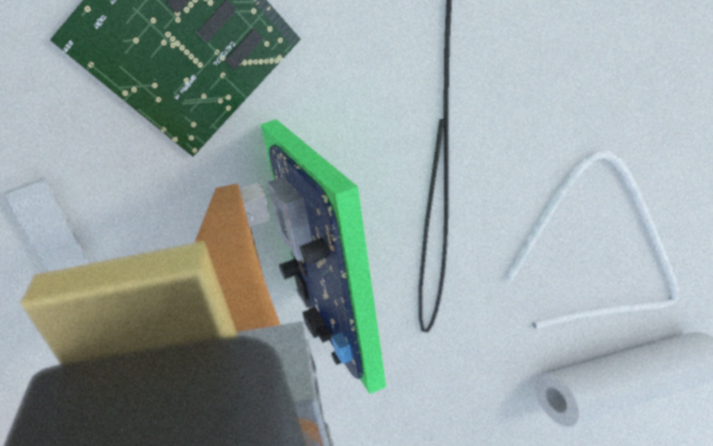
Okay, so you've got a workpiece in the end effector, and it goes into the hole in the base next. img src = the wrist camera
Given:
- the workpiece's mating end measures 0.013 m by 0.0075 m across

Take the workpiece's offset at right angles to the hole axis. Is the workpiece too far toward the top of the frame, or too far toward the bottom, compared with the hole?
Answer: Too far toward the top
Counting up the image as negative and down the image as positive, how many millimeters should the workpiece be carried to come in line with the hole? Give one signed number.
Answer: +9 mm
